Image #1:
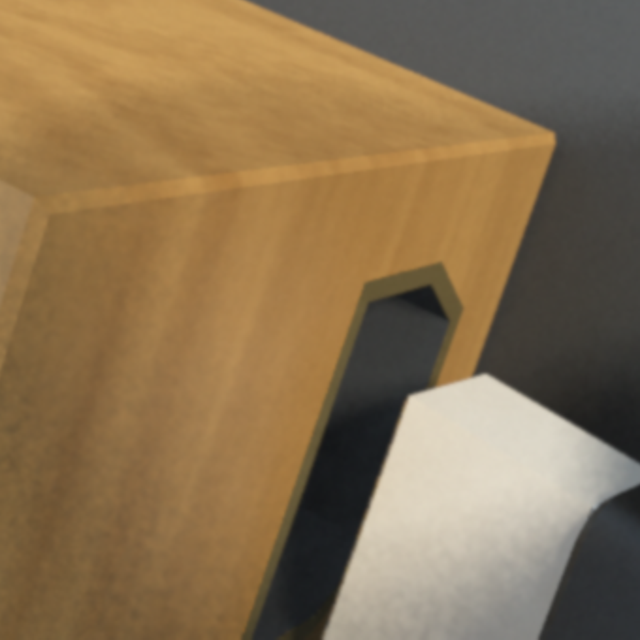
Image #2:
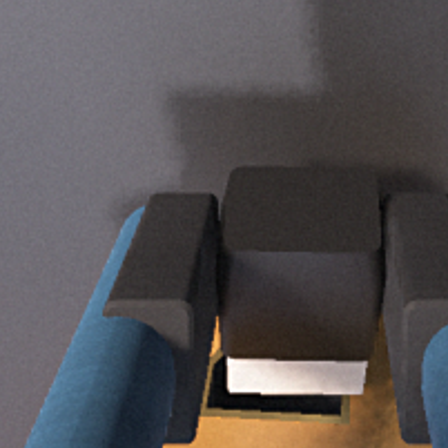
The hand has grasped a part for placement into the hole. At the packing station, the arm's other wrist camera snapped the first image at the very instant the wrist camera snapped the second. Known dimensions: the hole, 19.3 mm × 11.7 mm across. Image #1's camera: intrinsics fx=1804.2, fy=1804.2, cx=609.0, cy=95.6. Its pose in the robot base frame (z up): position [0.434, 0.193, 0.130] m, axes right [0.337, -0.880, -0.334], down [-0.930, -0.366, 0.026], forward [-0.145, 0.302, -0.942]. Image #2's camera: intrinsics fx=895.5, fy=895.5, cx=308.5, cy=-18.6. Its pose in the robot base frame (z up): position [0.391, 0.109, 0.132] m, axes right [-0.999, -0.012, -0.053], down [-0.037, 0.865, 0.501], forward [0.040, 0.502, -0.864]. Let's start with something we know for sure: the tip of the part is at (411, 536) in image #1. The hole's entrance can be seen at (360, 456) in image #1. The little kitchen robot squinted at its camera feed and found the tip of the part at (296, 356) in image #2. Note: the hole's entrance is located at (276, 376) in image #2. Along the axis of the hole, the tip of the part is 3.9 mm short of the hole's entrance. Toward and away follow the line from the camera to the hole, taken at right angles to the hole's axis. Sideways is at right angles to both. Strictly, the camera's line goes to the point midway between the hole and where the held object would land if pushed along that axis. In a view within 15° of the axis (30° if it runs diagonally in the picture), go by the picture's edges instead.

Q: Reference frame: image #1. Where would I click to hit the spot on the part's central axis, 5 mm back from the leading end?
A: (487, 586)
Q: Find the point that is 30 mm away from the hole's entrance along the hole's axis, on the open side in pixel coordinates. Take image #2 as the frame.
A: (275, 228)
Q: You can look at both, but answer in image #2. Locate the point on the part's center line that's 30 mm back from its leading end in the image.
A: (301, 231)
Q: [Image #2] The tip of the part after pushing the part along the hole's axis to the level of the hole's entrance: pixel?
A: (296, 373)
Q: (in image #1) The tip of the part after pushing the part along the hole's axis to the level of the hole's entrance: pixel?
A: (348, 503)
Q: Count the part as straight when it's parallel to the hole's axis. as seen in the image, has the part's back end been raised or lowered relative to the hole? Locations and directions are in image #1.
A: it's been lowered.
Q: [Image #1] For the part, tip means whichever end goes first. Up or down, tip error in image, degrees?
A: Up 5°
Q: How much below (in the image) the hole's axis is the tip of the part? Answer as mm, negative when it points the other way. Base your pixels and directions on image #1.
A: 2
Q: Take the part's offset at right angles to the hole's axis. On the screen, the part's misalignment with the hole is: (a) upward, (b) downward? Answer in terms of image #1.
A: (b) downward
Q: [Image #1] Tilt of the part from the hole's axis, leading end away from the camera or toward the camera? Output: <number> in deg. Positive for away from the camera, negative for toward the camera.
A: 7
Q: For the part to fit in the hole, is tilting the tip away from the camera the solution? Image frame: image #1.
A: No
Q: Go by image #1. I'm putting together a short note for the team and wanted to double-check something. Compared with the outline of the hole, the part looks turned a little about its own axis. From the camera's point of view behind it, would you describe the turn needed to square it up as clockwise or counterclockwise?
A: Clockwise
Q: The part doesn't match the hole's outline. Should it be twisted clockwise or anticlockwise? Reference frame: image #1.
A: clockwise
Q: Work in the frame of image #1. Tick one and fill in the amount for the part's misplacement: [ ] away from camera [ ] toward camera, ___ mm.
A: Away from camera, 2 mm
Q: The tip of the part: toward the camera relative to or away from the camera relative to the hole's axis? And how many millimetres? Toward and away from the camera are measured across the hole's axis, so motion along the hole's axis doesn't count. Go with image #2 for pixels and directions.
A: 0 mm
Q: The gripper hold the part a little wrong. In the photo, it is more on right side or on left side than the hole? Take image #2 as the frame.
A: Right side
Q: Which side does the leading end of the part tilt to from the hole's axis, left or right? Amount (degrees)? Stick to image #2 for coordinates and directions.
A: Left, 1 degree
